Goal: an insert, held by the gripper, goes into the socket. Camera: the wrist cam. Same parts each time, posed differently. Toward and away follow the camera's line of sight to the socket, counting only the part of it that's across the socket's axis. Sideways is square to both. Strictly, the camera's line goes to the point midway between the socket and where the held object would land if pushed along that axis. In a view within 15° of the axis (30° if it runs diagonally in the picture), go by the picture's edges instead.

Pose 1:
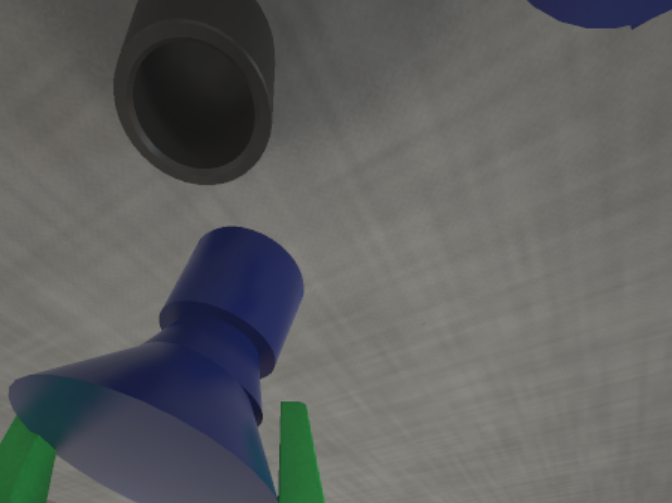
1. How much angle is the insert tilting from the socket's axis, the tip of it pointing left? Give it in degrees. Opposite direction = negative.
-16
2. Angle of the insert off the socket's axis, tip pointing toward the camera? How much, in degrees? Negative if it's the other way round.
+8
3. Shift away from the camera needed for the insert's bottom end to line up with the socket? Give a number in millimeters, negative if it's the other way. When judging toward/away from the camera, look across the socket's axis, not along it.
-9.0
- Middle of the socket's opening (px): (194, 114)
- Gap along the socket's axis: 29.2 mm

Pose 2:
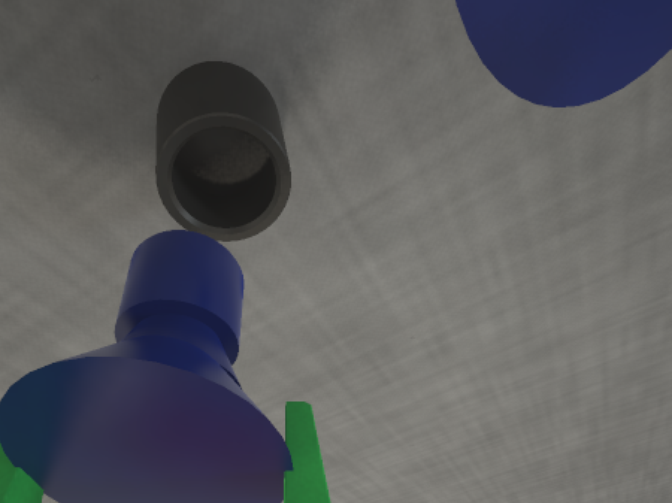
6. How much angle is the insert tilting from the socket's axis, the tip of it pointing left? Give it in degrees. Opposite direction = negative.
-8
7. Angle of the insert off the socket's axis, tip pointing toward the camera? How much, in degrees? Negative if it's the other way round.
+2
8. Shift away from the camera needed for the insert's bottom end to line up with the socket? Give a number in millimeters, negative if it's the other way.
+0.1
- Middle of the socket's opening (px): (225, 185)
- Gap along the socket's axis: 28.9 mm

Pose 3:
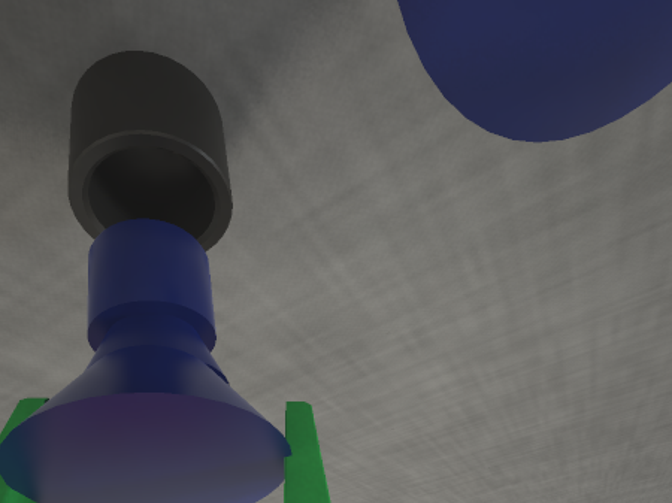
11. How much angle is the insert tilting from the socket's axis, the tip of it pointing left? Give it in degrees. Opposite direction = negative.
0
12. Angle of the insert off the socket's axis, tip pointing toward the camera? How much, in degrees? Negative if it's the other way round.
+1
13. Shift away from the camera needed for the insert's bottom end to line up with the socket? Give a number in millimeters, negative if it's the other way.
-2.2
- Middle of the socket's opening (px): (154, 208)
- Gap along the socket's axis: 11.4 mm

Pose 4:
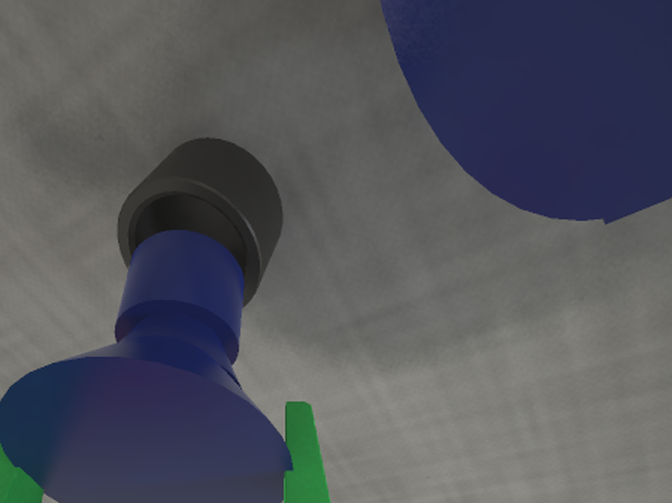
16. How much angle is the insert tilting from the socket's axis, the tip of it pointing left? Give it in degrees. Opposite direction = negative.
+15
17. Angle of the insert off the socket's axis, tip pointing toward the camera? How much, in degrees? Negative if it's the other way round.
+5
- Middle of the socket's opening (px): (189, 256)
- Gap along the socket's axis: 6.6 mm

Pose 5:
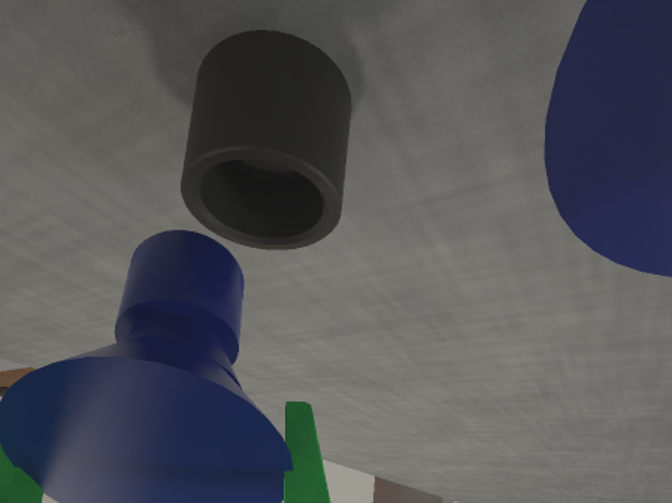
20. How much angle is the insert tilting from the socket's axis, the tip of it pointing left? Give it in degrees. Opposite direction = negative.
+1
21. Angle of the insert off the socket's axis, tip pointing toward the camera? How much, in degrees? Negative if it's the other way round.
-21
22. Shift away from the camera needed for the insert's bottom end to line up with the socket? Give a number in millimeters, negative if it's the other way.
-6.9
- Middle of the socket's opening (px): (261, 207)
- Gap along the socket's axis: 12.7 mm

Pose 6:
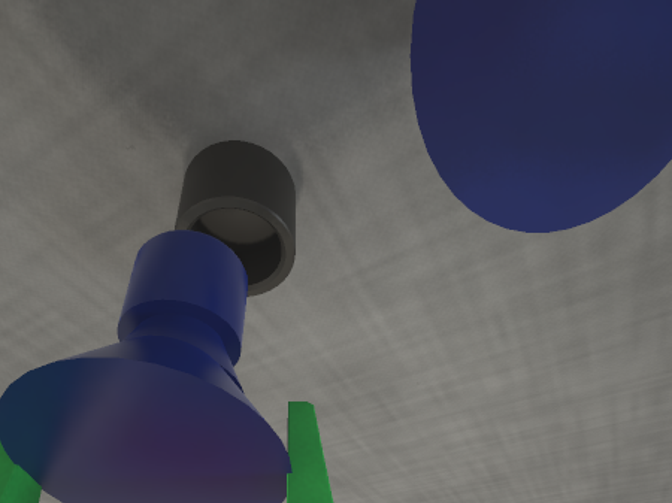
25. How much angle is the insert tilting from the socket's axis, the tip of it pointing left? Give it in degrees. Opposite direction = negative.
-1
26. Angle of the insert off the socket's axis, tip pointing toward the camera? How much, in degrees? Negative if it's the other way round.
0
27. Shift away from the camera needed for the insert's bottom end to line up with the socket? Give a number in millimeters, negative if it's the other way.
+15.1
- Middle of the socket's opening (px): (234, 253)
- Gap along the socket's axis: 25.9 mm

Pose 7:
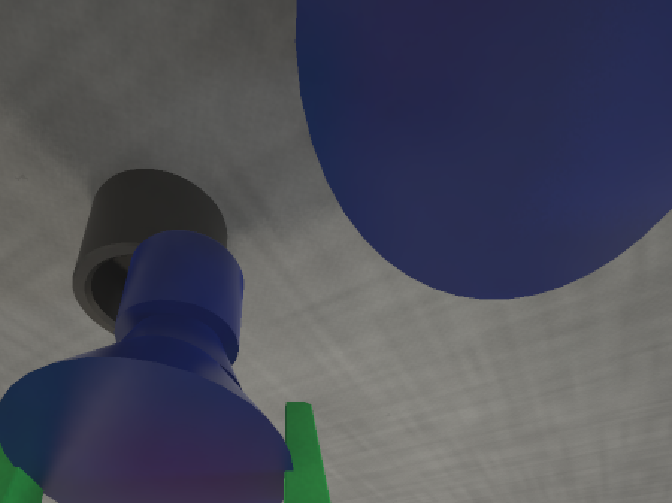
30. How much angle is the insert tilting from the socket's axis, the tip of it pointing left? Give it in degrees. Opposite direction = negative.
-1
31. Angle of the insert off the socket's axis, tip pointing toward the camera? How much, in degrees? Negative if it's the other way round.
-1
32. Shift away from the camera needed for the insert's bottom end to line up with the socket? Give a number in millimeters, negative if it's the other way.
+11.3
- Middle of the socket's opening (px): (149, 302)
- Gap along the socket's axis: 1.0 mm

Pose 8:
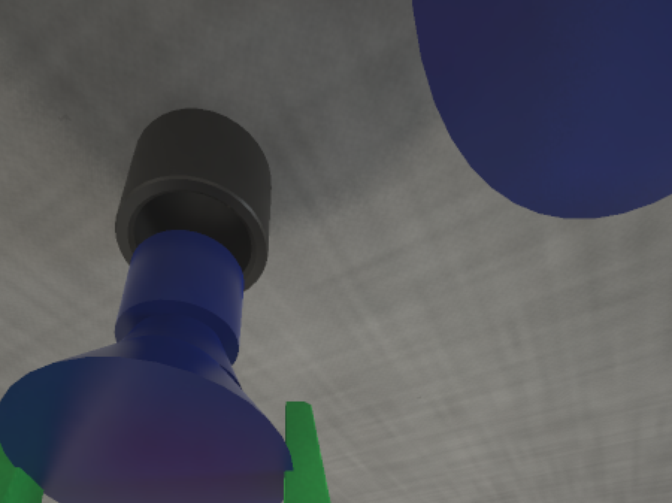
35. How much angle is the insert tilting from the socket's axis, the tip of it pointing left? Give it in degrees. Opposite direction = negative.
0
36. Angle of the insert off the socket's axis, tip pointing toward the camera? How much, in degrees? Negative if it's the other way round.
0
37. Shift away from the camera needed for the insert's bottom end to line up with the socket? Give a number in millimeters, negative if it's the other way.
0.0
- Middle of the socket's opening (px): (193, 248)
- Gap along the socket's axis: 7.6 mm
